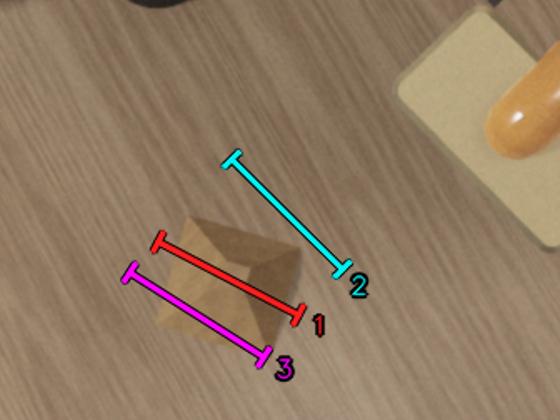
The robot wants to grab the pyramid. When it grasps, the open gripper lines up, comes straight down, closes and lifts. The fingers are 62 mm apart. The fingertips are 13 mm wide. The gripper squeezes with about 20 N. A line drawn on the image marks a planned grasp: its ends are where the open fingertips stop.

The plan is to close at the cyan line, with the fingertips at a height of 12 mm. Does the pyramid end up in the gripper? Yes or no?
No
